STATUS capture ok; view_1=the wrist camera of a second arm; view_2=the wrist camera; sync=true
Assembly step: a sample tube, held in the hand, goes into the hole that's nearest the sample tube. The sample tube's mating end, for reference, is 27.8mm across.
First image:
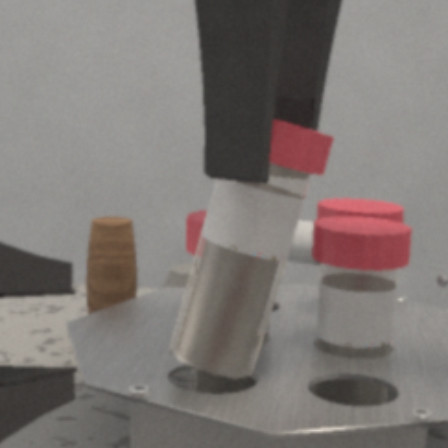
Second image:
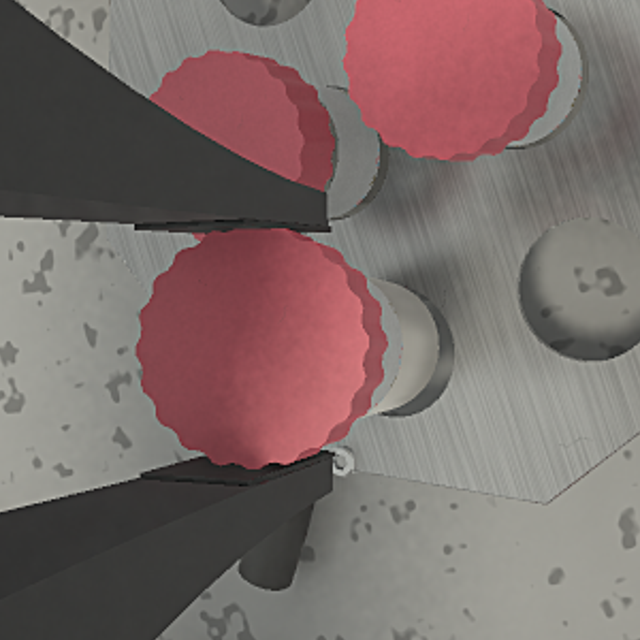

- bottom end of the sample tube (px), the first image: (210, 362)
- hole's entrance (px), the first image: (212, 377)
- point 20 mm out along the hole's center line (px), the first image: (215, 317)
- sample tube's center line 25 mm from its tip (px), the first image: (231, 289)
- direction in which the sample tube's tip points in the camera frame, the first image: [-0.25, 0.94, 0.24]
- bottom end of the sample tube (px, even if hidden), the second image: (375, 345)
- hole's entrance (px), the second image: (391, 351)
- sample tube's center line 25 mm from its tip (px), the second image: (345, 345)
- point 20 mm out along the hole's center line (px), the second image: (351, 365)
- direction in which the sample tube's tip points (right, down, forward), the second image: [0.21, 0.04, 0.98]
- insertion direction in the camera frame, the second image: [0.40, -0.10, 0.91]
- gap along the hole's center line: 4.2 mm
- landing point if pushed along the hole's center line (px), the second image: (383, 343)
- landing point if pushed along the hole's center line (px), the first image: (209, 375)

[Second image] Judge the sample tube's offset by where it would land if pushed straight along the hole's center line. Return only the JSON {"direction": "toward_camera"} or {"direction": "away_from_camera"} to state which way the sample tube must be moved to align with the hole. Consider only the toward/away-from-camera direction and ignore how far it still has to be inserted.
{"direction": "toward_camera"}

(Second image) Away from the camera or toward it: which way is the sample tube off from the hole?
away

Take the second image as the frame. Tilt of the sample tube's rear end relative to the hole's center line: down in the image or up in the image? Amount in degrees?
4 deg up

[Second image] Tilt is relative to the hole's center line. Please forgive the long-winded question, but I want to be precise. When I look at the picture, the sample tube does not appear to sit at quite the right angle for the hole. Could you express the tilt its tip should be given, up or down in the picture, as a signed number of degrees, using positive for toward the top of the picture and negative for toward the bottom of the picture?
+4°

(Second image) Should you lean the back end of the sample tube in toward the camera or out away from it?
away

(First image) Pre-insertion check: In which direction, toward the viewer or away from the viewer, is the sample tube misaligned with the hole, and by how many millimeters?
Away from the viewer, 2.3 mm

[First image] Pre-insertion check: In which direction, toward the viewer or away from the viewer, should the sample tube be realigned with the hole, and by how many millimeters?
Toward the viewer, 2.3 mm
